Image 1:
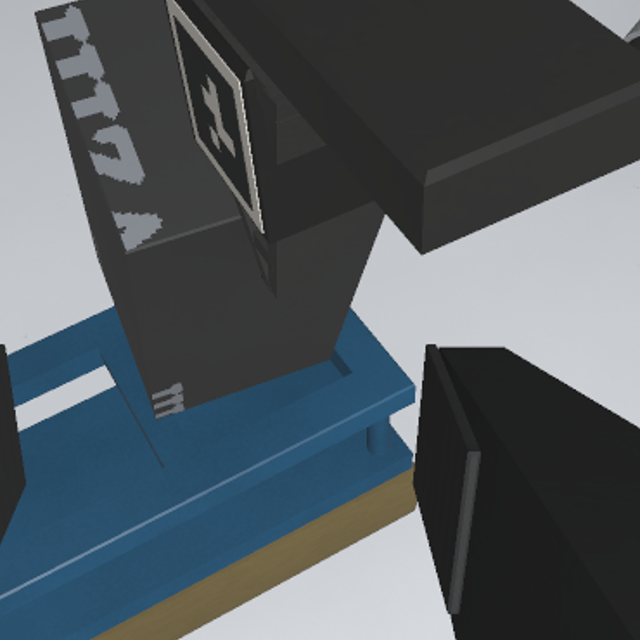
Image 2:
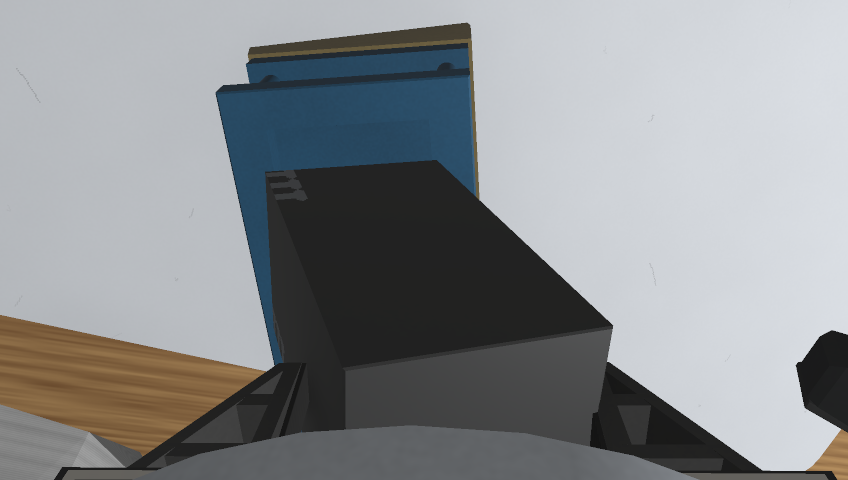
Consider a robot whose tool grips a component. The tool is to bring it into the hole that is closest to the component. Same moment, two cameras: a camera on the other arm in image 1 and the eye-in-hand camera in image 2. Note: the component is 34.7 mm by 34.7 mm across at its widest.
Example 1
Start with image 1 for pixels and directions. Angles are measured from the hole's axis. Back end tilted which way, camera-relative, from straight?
Toward the camera.

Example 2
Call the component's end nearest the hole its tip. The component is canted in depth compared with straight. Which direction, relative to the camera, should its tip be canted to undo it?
Toward the camera

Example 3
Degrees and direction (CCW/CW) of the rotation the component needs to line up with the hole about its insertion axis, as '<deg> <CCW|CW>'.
7.3 CCW

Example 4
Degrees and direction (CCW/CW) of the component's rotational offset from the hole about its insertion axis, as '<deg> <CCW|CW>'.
7.3 CW

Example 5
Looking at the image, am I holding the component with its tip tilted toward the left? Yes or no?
Yes

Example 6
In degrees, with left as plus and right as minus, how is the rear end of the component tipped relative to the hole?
-6.0°

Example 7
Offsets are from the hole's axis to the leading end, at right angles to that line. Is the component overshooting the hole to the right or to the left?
left

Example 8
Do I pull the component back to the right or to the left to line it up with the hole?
right

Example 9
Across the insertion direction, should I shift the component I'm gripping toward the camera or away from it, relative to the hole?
I should shift it away from the camera.

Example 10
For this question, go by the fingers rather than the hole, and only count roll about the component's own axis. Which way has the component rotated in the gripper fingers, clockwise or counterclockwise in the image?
Clockwise

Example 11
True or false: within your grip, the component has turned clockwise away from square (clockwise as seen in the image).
True

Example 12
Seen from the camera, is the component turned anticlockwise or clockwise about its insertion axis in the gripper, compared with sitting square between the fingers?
Clockwise
